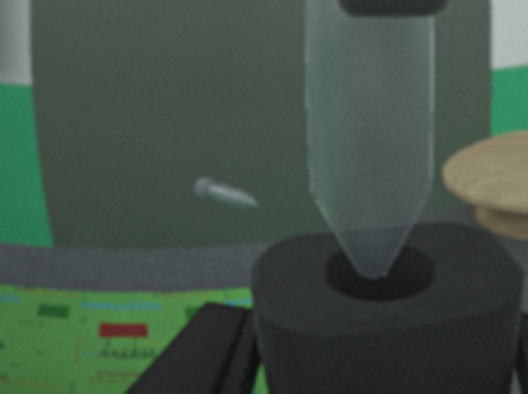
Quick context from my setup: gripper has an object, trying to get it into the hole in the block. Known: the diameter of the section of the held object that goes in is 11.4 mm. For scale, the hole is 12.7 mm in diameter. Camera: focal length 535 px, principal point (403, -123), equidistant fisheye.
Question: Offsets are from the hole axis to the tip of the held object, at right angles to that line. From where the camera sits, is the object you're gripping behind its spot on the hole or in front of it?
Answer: In front

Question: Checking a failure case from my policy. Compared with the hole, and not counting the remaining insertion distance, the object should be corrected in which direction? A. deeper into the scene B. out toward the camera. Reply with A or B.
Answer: A

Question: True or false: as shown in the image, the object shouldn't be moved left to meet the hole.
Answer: True
